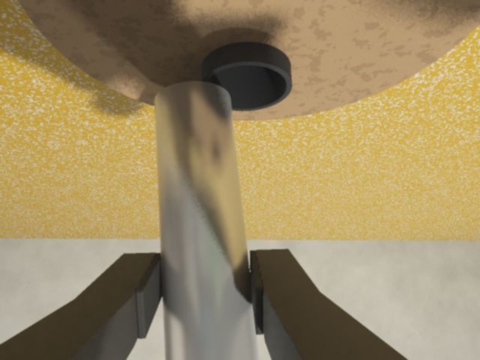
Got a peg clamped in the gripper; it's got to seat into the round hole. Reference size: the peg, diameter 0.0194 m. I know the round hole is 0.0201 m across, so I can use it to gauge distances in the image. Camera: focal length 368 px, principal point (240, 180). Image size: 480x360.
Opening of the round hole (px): (246, 89)
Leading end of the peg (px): (192, 102)
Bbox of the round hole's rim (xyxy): [205, 65, 286, 108]
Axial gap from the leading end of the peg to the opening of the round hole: 0.9 mm
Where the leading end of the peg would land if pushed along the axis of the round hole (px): (193, 99)

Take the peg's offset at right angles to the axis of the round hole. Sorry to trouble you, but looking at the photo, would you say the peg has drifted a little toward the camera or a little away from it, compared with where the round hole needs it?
away

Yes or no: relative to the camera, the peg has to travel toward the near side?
Yes

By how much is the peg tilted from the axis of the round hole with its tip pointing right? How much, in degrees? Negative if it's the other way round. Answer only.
-4

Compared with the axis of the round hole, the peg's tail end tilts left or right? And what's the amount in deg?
4° right
